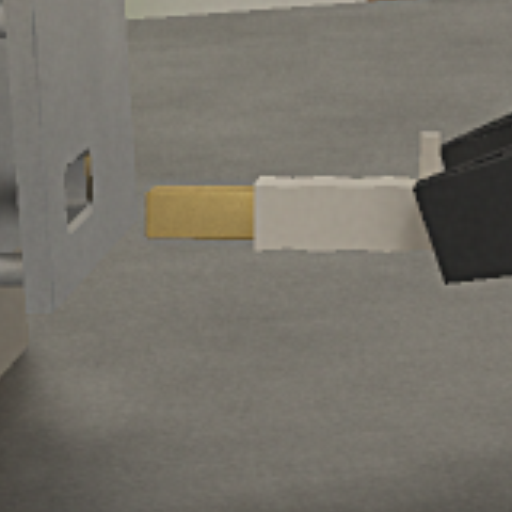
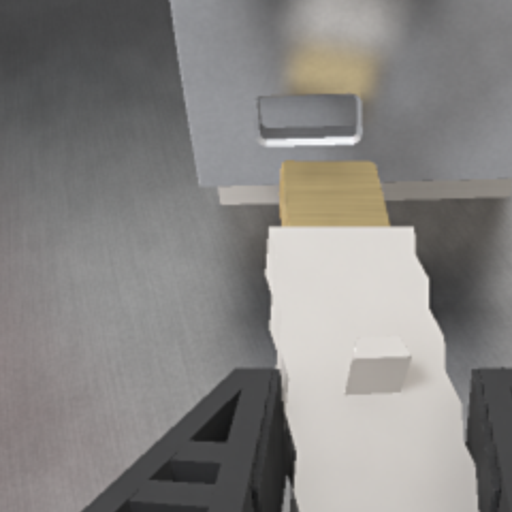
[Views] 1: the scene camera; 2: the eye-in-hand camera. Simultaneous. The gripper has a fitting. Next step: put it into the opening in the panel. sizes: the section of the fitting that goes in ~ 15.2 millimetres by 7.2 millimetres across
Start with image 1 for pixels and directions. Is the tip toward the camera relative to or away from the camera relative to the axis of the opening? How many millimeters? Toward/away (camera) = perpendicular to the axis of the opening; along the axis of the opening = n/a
3.9 mm away
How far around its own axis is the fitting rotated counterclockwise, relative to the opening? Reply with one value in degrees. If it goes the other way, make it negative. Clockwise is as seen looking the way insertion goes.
-8
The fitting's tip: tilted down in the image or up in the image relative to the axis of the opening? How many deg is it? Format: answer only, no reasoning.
1° up
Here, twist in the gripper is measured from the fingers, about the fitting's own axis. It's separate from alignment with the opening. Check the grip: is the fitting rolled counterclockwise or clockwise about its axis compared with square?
Clockwise
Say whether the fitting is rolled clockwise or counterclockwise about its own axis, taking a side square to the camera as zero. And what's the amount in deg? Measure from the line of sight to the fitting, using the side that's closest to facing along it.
5° counterclockwise
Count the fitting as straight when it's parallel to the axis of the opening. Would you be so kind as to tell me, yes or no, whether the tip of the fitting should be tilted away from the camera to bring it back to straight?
Yes
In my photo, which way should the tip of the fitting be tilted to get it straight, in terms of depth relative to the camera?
Away from the camera
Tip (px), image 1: [150, 211]
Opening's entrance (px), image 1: [79, 190]
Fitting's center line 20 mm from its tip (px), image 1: [278, 212]
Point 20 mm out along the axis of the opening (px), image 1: [206, 188]
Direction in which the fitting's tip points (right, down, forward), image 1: [-1.00, -0.01, 0.06]
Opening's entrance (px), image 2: [307, 120]
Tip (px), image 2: [326, 177]
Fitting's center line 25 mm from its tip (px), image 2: [346, 295]
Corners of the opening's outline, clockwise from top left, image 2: [256, 100], [356, 97], [357, 140], [260, 142]
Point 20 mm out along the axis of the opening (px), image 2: [304, 196]
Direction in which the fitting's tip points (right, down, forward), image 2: [-0.15, -0.64, 0.75]
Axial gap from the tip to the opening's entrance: 10.3 mm
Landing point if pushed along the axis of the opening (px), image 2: [326, 139]
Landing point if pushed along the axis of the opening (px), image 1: [85, 212]
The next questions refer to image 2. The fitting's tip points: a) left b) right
a
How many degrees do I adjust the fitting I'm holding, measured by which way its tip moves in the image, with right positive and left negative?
6°
